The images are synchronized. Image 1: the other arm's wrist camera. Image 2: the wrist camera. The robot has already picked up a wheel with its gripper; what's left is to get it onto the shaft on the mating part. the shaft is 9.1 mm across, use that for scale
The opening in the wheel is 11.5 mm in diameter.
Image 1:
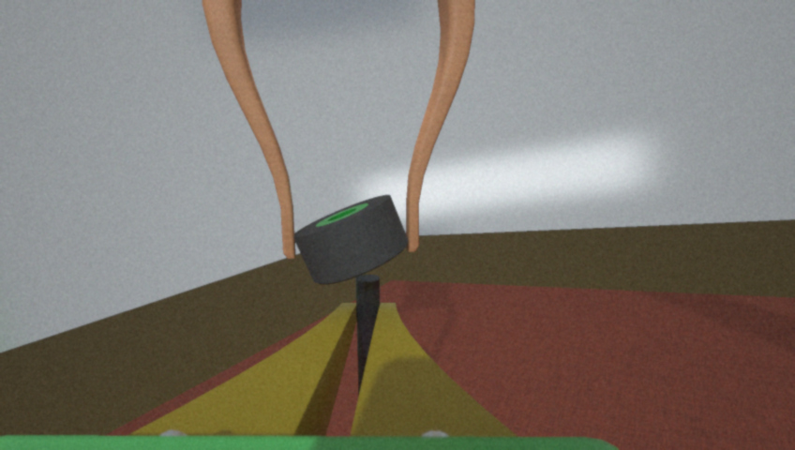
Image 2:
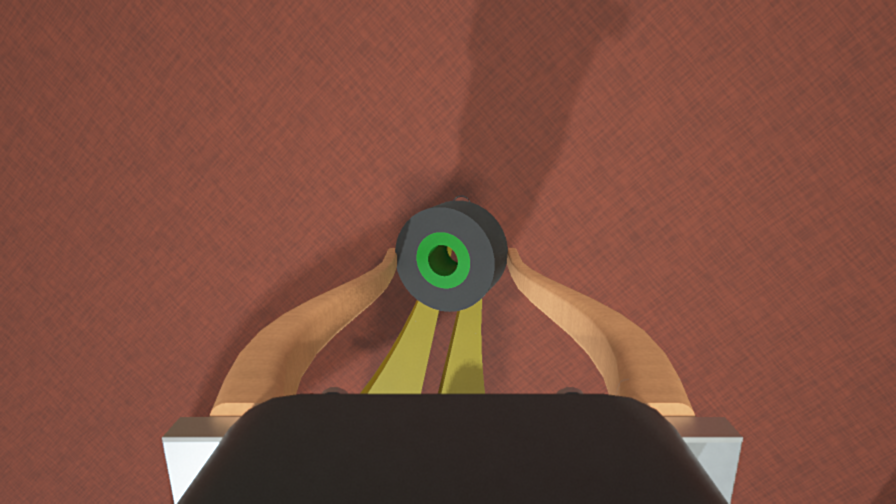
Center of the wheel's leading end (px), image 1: (361, 260)
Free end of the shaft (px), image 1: (367, 278)
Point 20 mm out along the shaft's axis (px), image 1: (366, 225)
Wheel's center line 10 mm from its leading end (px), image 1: (351, 236)
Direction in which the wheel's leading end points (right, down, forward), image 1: [0.37, 0.91, 0.20]
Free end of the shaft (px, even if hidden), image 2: (465, 246)
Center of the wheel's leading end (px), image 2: (460, 248)
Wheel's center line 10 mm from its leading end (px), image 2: (451, 254)
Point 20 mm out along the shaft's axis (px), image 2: (467, 261)
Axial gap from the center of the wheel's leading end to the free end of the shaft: 6.8 mm
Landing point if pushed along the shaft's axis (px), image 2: (460, 244)
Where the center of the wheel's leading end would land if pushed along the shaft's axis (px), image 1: (362, 277)
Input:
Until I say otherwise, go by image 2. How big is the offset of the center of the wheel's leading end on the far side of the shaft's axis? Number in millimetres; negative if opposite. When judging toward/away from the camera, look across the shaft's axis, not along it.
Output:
-1.3
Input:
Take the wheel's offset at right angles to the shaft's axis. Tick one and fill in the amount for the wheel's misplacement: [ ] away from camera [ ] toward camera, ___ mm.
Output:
Toward camera, 1.3 mm
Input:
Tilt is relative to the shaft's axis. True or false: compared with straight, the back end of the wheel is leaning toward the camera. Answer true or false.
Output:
true
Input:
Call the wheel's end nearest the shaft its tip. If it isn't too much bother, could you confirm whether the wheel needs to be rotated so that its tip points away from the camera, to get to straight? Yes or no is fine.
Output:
No
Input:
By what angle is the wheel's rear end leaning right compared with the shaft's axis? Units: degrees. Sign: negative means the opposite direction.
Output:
-21
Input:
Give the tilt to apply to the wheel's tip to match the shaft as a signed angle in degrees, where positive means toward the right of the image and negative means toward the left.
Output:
-21°
